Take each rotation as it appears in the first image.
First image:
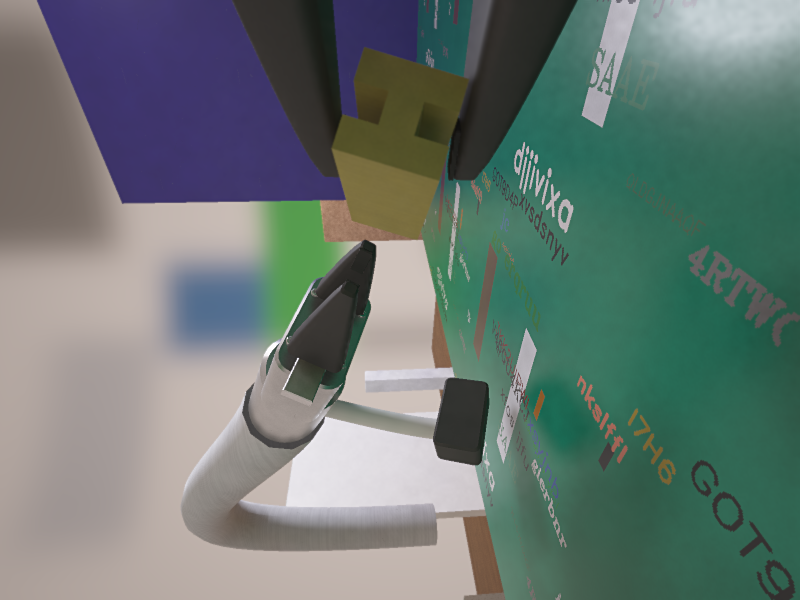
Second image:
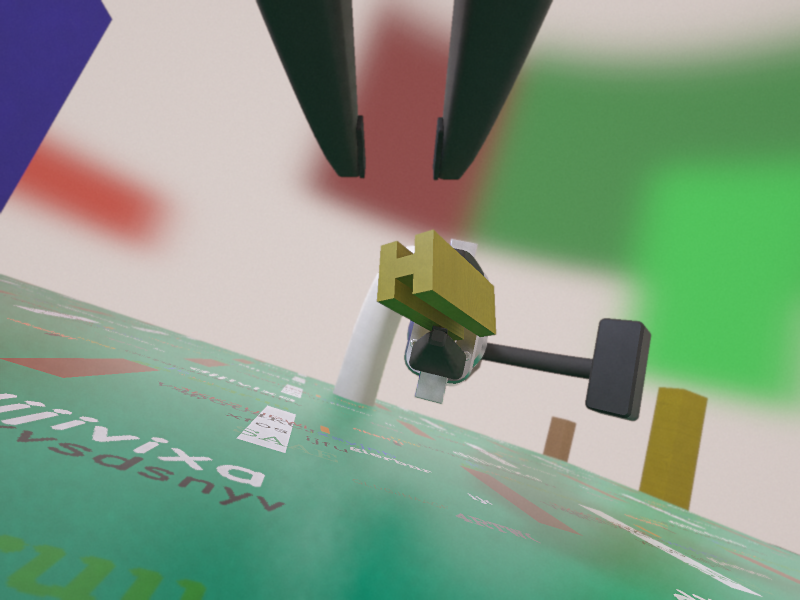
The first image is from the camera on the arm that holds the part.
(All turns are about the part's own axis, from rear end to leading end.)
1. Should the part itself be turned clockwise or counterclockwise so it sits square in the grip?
Counterclockwise
